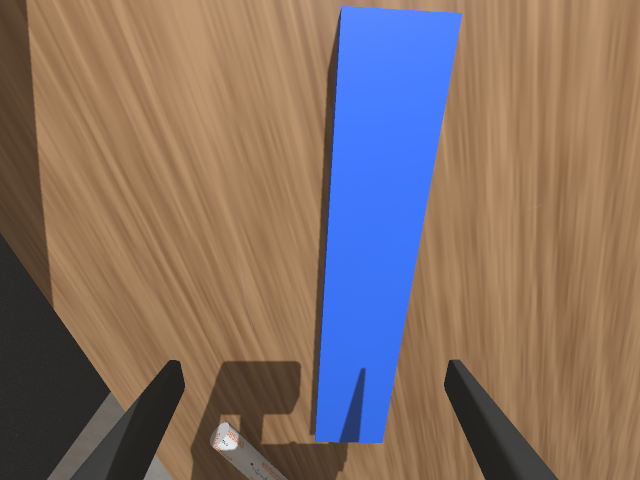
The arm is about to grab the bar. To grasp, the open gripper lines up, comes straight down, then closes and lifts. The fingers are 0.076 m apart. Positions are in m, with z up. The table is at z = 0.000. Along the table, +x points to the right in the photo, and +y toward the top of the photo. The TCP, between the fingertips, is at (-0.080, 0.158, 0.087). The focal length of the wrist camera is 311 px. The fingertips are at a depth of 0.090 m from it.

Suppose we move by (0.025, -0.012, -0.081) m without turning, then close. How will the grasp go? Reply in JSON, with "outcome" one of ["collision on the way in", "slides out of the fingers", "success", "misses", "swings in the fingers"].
{"outcome": "success"}
